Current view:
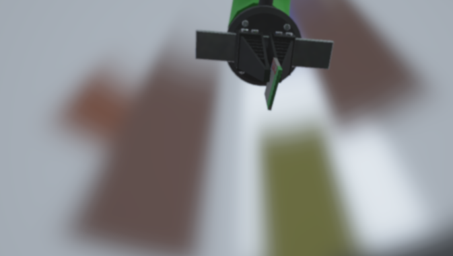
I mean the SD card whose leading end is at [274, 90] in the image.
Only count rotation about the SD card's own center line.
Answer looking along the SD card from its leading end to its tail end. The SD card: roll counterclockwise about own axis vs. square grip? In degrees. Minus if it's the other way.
-9
